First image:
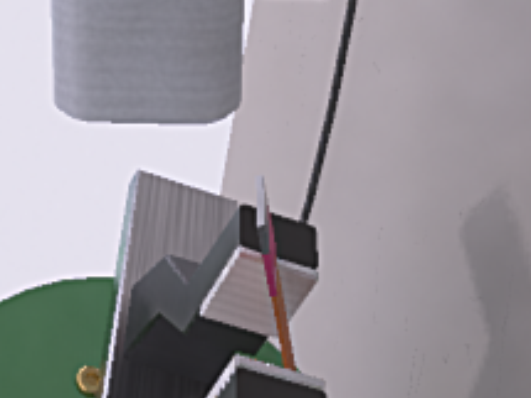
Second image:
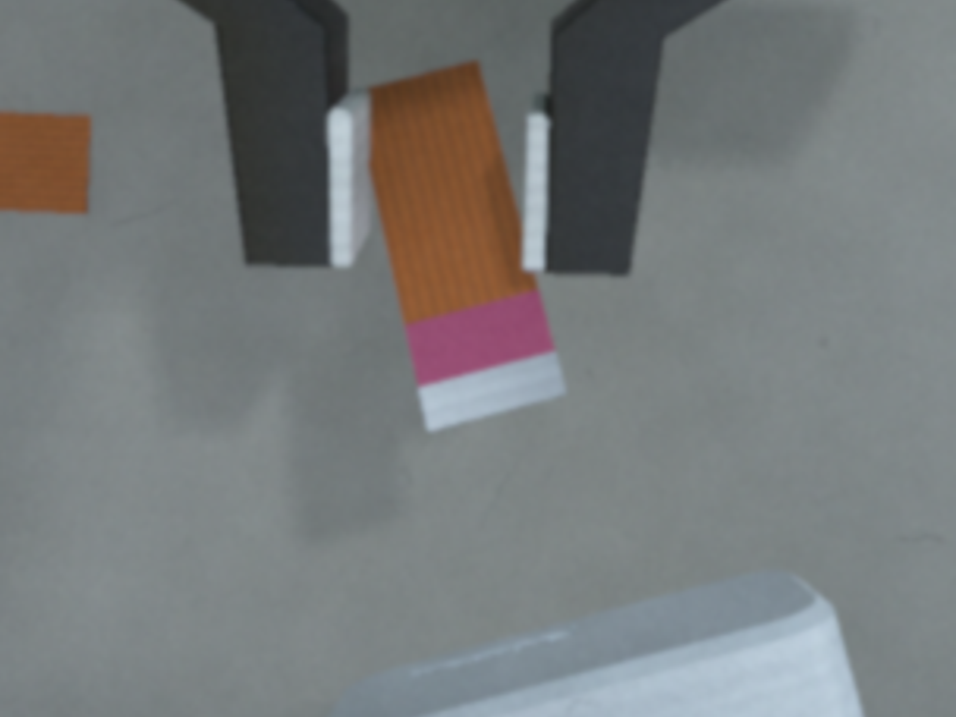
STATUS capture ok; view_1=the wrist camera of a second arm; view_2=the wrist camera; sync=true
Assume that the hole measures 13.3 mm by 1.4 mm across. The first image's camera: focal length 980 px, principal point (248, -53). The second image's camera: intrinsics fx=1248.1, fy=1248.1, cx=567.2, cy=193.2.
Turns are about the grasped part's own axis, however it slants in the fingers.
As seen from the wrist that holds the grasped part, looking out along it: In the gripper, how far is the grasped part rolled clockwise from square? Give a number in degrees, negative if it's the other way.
3
